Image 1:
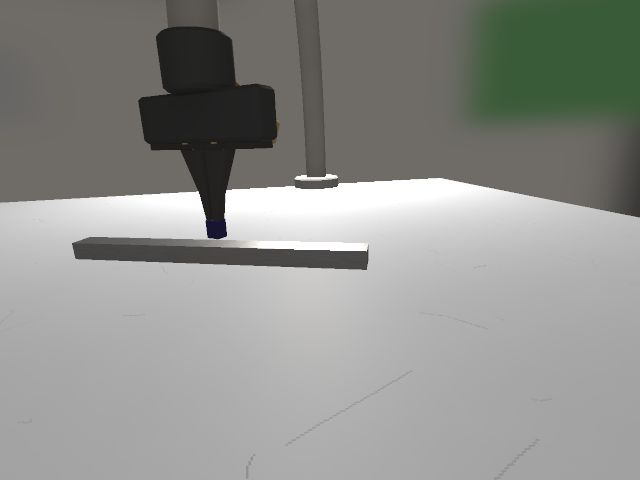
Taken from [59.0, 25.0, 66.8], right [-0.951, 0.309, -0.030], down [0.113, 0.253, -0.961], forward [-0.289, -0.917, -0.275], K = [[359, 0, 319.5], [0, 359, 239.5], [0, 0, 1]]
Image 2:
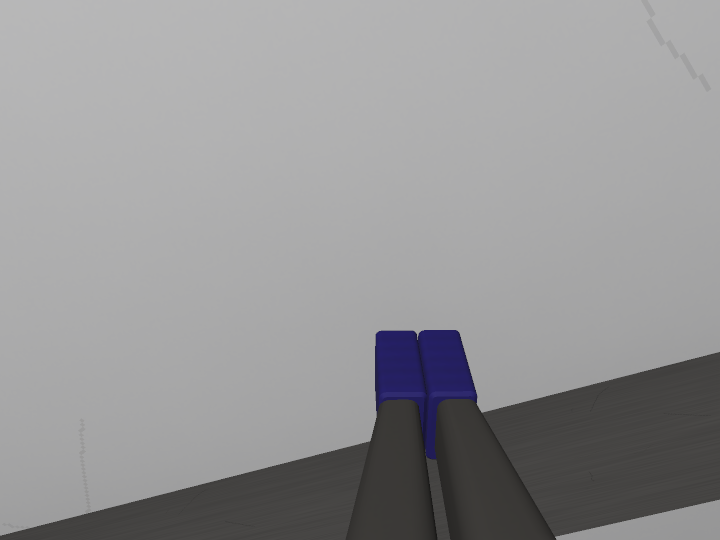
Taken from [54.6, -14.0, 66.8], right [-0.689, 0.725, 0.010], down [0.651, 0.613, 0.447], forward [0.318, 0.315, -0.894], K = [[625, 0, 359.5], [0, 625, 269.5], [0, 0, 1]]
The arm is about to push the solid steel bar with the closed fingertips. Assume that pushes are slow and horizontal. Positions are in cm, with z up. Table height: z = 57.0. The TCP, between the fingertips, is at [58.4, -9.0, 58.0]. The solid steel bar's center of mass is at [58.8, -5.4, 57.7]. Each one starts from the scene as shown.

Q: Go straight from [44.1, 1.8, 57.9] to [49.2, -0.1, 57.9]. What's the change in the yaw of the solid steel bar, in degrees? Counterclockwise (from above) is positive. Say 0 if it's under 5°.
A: 0

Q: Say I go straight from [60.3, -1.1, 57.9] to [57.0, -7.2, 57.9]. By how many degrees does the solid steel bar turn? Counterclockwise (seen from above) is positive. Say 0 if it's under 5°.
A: 17

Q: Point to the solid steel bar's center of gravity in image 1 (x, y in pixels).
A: [214, 251]

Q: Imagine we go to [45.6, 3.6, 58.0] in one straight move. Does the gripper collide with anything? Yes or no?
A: Yes

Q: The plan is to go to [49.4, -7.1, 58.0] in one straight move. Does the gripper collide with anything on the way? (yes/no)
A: no

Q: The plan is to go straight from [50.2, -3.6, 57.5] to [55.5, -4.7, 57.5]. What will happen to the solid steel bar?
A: It slides along with almost no turn.

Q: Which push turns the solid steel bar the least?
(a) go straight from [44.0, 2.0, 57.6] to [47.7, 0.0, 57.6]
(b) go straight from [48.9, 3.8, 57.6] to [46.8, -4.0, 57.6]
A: (a)

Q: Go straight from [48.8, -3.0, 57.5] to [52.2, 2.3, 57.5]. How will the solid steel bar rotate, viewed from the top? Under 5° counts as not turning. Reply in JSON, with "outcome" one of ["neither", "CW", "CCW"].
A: {"outcome": "CW"}

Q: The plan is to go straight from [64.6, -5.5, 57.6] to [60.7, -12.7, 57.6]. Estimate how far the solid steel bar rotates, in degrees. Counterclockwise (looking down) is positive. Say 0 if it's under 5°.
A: -29

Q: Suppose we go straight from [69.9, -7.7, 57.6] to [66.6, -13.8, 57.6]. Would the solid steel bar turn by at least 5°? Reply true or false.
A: true

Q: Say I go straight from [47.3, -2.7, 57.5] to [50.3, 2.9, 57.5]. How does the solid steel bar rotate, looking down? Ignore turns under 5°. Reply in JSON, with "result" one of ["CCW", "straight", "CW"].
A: {"result": "CW"}

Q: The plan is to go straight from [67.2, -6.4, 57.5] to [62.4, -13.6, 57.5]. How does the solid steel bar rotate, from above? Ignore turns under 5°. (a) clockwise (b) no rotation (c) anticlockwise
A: a

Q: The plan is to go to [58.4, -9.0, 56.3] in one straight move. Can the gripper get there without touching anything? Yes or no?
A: No

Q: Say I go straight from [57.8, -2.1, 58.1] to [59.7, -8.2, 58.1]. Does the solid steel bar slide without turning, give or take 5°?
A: Yes.
